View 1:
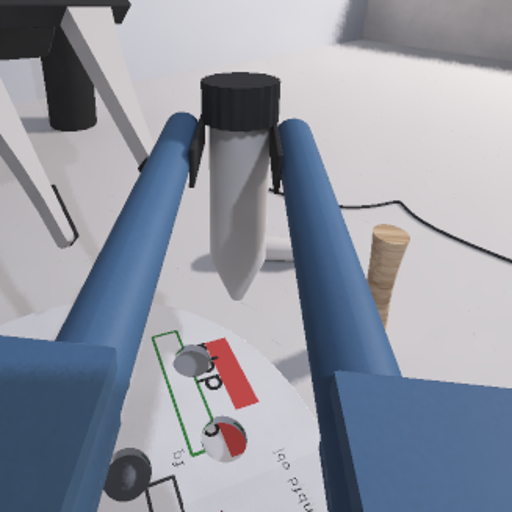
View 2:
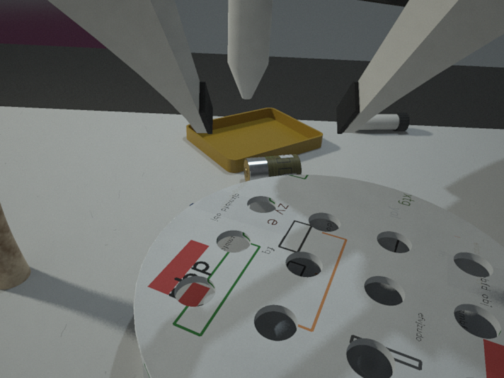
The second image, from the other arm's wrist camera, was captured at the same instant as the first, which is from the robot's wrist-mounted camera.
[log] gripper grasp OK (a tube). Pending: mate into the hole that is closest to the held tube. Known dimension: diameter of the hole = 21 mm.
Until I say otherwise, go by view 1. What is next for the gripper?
Swing the tube's back end 2.7° right, pivoting on its tip. Shift the tube 1 mm left and 7 mm away from the camera. Then guide it straight in.

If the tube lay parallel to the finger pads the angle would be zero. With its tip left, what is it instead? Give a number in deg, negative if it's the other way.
-2.7
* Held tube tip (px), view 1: (236, 296)
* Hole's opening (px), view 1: (223, 438)
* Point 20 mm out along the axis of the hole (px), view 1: (226, 407)
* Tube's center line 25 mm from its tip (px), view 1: (237, 236)
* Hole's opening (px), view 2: (233, 240)
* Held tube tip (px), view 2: (246, 97)
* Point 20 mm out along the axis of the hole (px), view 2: (234, 214)
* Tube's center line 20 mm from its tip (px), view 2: (248, 56)
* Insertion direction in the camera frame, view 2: [-0.04, 0.85, 0.53]
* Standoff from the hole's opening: 87 mm
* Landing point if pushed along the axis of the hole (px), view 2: (241, 236)
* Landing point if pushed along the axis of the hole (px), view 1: (225, 453)
